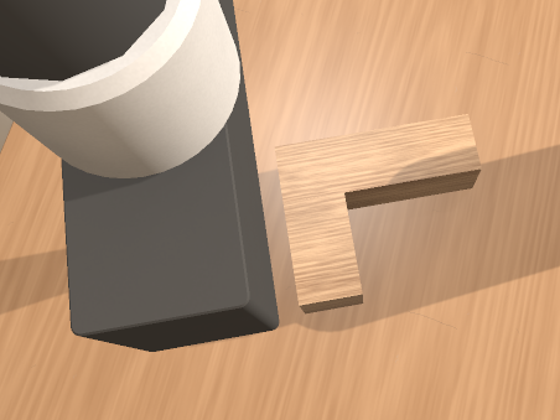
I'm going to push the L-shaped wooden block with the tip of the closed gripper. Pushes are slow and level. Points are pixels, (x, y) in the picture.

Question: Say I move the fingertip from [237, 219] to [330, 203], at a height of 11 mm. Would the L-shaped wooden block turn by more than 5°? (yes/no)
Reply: no
